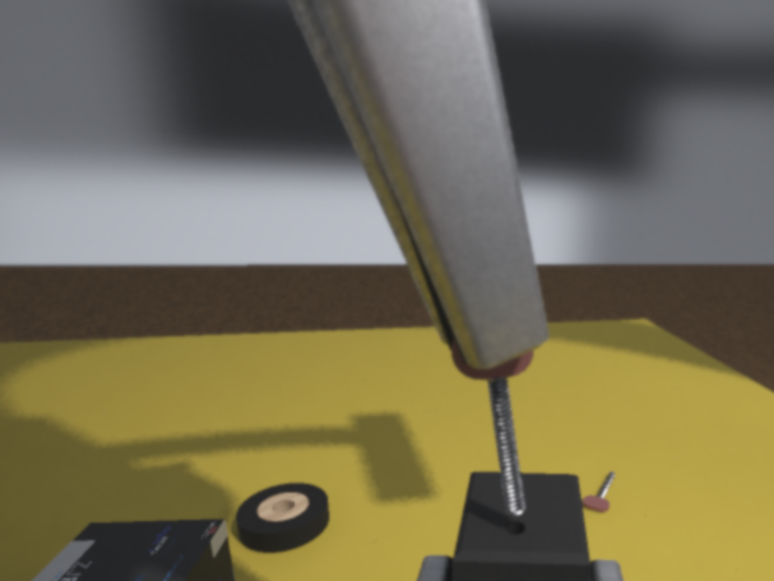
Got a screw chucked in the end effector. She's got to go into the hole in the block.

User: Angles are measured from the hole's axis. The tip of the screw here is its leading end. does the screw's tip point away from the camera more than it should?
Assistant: no

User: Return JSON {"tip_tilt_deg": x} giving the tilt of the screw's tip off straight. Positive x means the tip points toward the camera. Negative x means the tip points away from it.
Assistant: {"tip_tilt_deg": 3}

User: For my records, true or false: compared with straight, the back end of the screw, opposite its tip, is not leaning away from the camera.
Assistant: False

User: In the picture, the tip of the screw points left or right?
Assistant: right

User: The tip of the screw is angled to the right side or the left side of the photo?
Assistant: It is angled to the right side.
